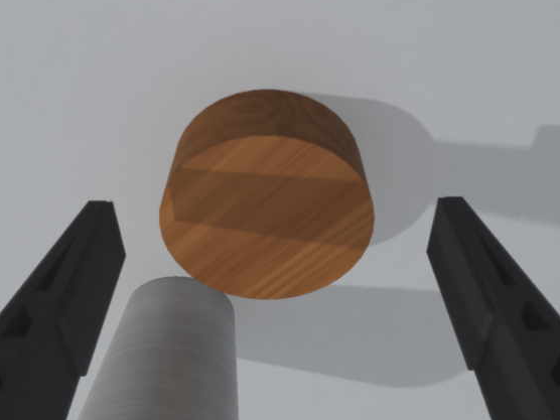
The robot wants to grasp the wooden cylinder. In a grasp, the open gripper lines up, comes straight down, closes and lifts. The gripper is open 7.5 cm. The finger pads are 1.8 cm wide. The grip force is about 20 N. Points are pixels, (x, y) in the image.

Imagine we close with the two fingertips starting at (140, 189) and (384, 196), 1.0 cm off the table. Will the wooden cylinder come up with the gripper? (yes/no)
yes
